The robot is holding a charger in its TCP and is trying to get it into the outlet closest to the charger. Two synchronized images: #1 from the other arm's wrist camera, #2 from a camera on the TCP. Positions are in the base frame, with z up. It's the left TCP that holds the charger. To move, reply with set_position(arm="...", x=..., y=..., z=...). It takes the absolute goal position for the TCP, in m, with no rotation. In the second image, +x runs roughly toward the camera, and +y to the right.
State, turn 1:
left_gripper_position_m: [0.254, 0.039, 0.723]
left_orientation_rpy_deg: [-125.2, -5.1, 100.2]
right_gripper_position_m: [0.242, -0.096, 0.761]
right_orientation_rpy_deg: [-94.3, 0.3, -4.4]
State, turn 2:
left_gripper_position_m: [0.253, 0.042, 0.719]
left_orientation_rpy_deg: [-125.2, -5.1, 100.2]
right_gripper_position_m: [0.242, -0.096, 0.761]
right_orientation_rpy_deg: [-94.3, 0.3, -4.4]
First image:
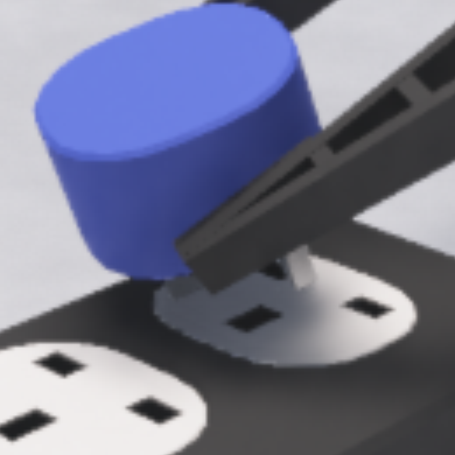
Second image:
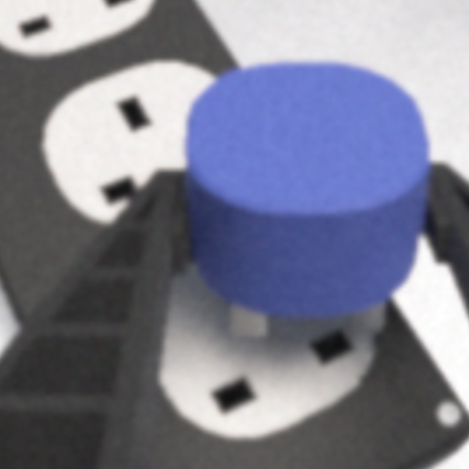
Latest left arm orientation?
[-125.2, -5.1, 100.2]

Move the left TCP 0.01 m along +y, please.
set_position(arm="left", x=0.253, y=0.052, z=0.719)

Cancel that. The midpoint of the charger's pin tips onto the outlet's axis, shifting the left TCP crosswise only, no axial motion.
set_position(arm="left", x=0.261, y=0.035, z=0.719)

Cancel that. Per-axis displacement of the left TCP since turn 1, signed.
[-0.001, 0.003, -0.004]
